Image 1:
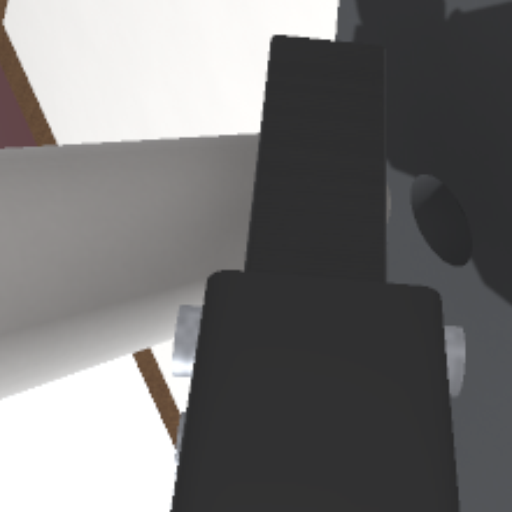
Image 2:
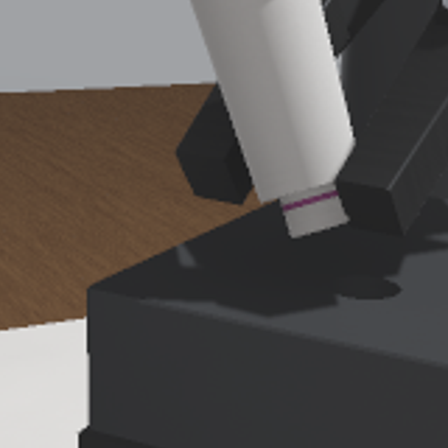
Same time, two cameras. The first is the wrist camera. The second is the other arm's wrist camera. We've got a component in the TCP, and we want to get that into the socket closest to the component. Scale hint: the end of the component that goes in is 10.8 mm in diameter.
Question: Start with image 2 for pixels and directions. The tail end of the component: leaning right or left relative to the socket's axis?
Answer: left
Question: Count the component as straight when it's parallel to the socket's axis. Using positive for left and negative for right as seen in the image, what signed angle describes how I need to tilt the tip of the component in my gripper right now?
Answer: 20°
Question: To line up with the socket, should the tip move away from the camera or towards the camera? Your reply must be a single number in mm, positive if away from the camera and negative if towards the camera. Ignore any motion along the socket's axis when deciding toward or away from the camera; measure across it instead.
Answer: 1.4
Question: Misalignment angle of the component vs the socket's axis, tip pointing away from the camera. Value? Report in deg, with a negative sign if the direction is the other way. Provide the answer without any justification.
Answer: -14
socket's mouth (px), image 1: [440, 220]
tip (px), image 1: [357, 198]
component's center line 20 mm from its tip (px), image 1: [224, 225]
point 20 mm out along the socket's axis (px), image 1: [301, 289]
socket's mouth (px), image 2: [364, 287]
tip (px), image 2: [323, 228]
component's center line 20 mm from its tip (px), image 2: [288, 109]
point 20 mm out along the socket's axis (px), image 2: [371, 169]
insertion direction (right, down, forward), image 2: [-0.05, 0.95, 0.30]
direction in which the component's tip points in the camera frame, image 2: [0.28, 0.96, 0.06]
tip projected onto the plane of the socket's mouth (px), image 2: [320, 287]
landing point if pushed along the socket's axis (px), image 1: [426, 166]
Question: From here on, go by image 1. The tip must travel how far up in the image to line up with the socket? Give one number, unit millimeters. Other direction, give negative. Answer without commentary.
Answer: -6.7
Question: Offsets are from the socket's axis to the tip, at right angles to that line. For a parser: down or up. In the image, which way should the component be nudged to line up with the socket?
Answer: down
